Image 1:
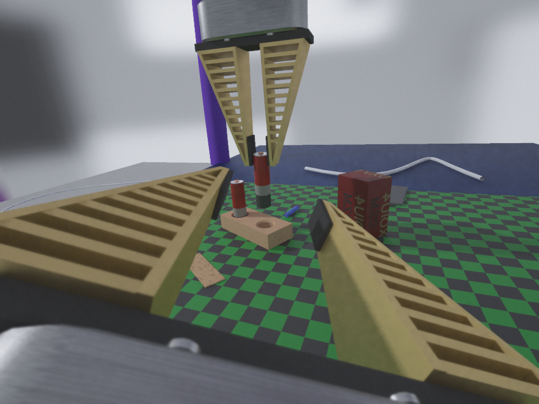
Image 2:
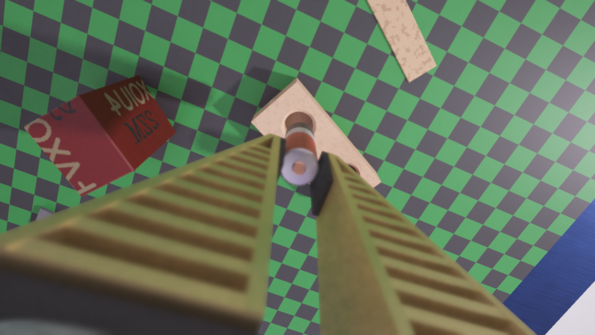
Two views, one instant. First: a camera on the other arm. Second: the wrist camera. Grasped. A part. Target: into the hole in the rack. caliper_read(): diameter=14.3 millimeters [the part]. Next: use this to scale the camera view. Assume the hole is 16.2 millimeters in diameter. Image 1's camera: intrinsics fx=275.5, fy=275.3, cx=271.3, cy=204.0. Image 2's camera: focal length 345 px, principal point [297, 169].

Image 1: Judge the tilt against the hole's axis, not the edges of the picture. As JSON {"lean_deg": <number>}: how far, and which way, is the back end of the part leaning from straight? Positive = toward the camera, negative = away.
{"lean_deg": 5}

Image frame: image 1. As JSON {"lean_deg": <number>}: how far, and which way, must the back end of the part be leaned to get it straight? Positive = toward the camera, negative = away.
{"lean_deg": -5}

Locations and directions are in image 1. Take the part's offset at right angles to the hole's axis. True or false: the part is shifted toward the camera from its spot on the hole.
True

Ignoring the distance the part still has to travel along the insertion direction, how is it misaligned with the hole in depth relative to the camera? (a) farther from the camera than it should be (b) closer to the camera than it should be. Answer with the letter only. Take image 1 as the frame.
b

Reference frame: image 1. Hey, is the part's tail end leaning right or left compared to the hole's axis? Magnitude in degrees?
1° right

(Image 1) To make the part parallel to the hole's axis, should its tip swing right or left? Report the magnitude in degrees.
1° right

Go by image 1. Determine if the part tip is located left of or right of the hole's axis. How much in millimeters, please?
0.4 mm left
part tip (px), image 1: [263, 205]
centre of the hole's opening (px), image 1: [265, 224]
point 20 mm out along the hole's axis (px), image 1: [264, 205]
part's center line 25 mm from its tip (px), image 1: [262, 180]
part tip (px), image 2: [299, 136]
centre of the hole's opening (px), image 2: [298, 126]
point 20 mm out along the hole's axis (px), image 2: [298, 137]
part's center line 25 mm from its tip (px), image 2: [299, 149]
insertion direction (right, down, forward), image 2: [0.00, -0.39, 0.92]
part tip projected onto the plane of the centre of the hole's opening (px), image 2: [299, 125]
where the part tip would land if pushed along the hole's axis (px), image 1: [265, 224]
